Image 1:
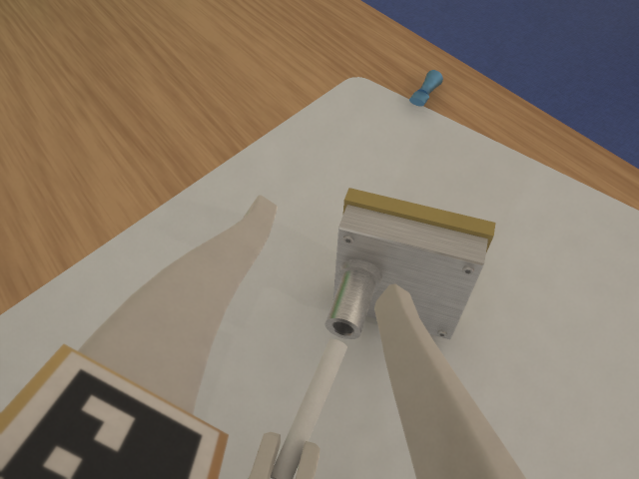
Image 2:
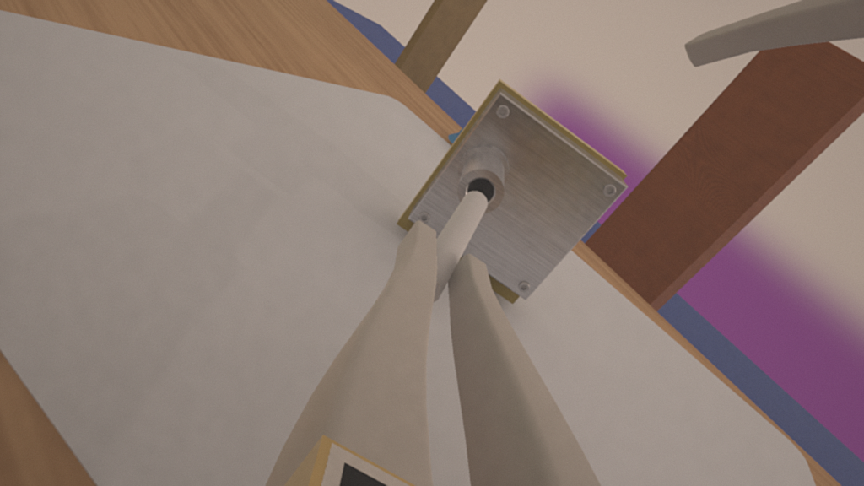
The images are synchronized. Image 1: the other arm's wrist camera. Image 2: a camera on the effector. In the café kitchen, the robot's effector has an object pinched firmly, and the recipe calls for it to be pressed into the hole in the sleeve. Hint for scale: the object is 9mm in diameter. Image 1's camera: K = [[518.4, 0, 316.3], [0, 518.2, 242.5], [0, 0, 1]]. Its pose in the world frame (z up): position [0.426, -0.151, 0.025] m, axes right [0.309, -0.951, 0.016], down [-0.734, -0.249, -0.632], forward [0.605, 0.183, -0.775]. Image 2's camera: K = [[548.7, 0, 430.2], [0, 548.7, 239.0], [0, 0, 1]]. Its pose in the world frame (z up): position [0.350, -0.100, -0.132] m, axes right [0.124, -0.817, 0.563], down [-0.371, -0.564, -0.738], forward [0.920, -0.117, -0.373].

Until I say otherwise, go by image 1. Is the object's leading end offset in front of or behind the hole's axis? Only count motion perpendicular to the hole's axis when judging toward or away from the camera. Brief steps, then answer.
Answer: Image 1: tip at (338, 343), hole at (342, 329)
Image 2: tip at (475, 202), hole at (480, 191)
Let g be the gap along the axis, d the offset away from image 1's camera, and s the offset to the right in image 1
s ≈ 0.2 mm
In image 1 it looks 6.9 mm out along the axis: 0.87 g + 0.49 d = 6.9
In image 2 it looks 4.1 mm out along the axis: 0.29 g + 0.78 d + 0.55 s = 4.1
Solving: g = 6.4 mm, d = 2.7 mm
Final answer: Behind
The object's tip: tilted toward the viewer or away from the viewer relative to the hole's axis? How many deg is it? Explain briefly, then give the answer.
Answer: Tip at (338, 343)
50 mm back along its center line: (292, 451)
If it were straight, that would be at (302, 451)
The difference has a component of 5.7 px away from the viewer
At about 0.74 px/mm, that's 5.7 / 0.74 = 7.7 mm
Its tail end leans asin(7.7 / 50) = 9° that way, so its tip points toward the viewer
Final answer: Toward, 9°
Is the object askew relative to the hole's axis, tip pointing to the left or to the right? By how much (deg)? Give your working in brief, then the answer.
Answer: Tip at (338, 343)
50 mm back along its center line: (292, 451)
If it were straight, that would be at (302, 451)
The difference has a component of 9.9 px to the left
At about 2.49 px/mm, that's 9.9 / 2.49 = 4.0 mm
Its tail end leans asin(4.0 / 50) = 5° that way, so its tip points to the right
Final answer: Right, 5°
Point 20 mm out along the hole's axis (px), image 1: (329, 367)
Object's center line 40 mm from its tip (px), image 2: (446, 251)
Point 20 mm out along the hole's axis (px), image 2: (478, 209)
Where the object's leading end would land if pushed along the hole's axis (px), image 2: (476, 197)
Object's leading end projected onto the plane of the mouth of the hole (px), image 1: (342, 331)
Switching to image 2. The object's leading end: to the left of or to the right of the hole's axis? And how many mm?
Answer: Left, 1.3 mm
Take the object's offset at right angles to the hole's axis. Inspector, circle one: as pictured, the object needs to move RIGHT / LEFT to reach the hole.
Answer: Right
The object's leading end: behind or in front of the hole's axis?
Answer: Behind
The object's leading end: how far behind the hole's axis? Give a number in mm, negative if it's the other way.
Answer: 2.3
